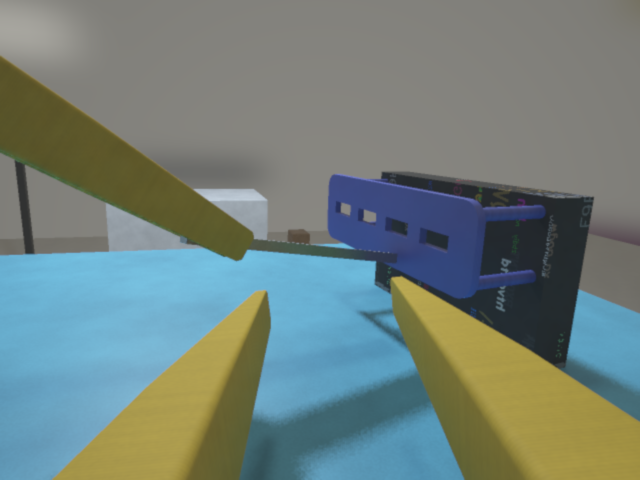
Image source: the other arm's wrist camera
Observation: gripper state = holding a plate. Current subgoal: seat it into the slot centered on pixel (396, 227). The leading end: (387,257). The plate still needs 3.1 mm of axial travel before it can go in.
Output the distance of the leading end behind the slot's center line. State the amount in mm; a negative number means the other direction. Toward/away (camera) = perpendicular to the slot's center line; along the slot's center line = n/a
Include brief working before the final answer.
Leading end at (387,257), slot at (396,227)
Gap along the axis ≈ 3.1 mm
Pushed straight in, it lands at (393,256)
Its miss has a component of 5.2 px away from the viewer
Scale that way ≈ 1.21 px/mm
Offset = 5.2 / 1.21 = 4.3 mm
So: 4.3
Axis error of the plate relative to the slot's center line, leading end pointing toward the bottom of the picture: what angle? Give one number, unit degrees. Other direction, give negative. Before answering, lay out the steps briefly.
Leading end at (387,257)
50 mm back along its center line: (286,247)
If it were straight, that would be at (284,266)
The difference has a component of 19.0 px toward the top of the picture
At about 2.43 px/mm, that's 19.0 / 2.43 = 7.8 mm
Its back end leans asin(7.8 / 50) = 9° that way, so its leading end points toward the bottom of the picture
So: 9
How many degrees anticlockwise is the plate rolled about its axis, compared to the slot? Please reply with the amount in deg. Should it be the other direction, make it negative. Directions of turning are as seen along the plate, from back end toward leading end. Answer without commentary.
10
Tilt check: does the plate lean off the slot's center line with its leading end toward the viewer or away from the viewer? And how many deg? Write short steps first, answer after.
If it were straight, the plate would be seen about 58° from end-on
It's seen about 55° from end-on
Its back end leans 58 - 55 = 3° toward the viewer, so its leading end points away from the viewer
So: away, 3°
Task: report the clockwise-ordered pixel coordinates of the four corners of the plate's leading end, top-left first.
(378,251), (397,253), (396,263), (377,260)
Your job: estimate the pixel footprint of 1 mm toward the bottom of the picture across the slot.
2.2
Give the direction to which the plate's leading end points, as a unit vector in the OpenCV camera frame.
[0.89, 0.10, 0.44]
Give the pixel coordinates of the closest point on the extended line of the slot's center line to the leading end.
(390,227)
